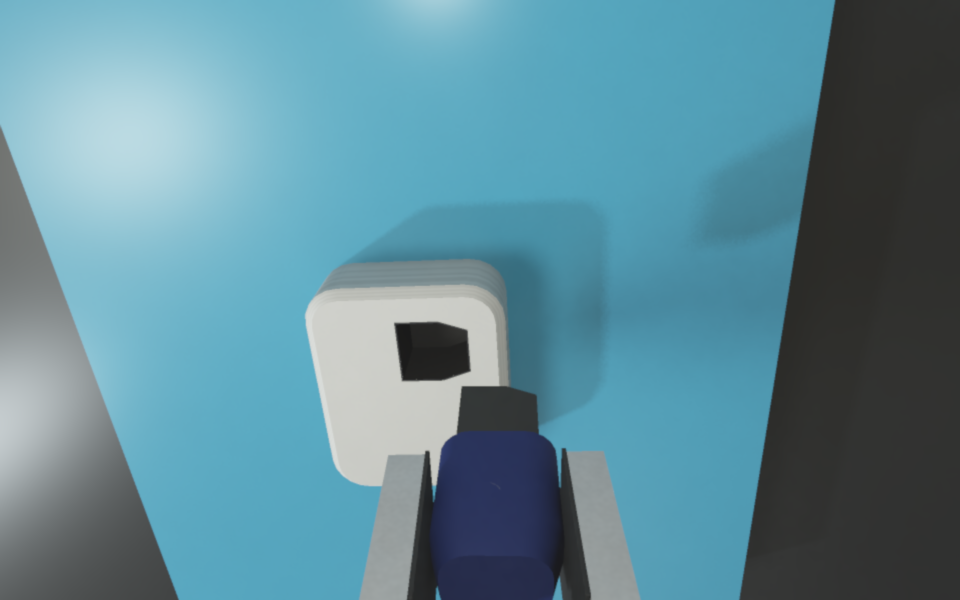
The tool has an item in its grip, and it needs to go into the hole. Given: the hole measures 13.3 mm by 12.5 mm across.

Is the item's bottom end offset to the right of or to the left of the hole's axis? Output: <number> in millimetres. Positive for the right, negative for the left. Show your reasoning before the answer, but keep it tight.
Tip at (499, 413), hole at (433, 351)
Gap along the axis ≈ 14.1 mm
Pushed straight in, it lands at (501, 370)
Its miss has a component of 70.2 px to the right
Scale that way ≈ 5.15 px/mm
Offset = 70.2 / 5.15 = 13.6 mm
=> 13.6
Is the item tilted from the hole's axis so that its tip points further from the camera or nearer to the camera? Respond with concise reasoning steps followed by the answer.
Tip at (499, 413)
30 mm back along its center line: (496, 552)
If it were straight, that would be at (493, 544)
The difference has a component of 7.0 px further from the camera
At about 5.43 px/mm, that's 7.0 / 5.43 = 1.3 mm
Its tail end leans asin(1.3 / 30) = 2° that way, so its tip points nearer to the camera
=> Nearer
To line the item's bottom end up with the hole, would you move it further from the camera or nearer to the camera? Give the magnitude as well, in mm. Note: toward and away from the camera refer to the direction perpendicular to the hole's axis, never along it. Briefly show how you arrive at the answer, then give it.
Tip at (499, 413), hole at (433, 351)
Gap along the axis ≈ 14.1 mm
Pushed straight in, it lands at (501, 370)
Its miss has a component of 9.3 px further from the camera
Scale that way ≈ 4.41 px/mm
Offset = 9.3 / 4.41 = 2.1 mm
=> 2.1 mm nearer
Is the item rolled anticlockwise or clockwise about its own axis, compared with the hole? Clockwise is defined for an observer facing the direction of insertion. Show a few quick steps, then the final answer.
Across its tip, its midline runs from (463, 413) to (536, 413)
Matched to the hole, that would run from (463, 414) to (536, 412)
So it's rolled about 2° clockwise
=> Clockwise
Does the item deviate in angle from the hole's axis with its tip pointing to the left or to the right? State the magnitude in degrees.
1° left
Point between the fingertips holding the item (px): (496, 508)
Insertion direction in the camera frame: [0.05, -0.44, 0.90]
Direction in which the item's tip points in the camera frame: [0.04, -0.48, 0.88]
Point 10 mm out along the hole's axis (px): (426, 379)
